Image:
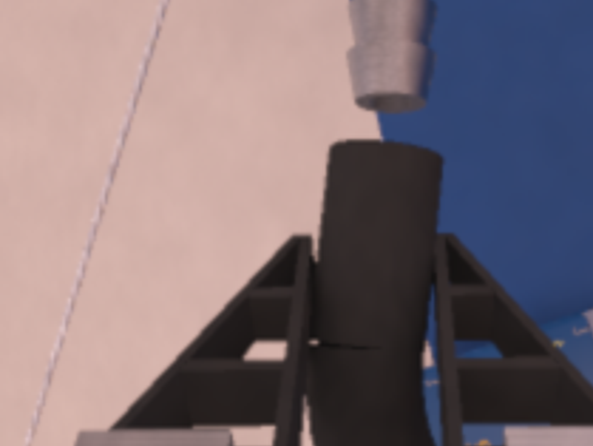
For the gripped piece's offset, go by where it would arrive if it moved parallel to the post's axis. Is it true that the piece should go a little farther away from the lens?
No

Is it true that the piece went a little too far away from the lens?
Yes

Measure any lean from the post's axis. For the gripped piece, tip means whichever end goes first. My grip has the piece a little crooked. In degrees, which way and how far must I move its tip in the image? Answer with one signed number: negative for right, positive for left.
4°

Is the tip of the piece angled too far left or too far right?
Too far right
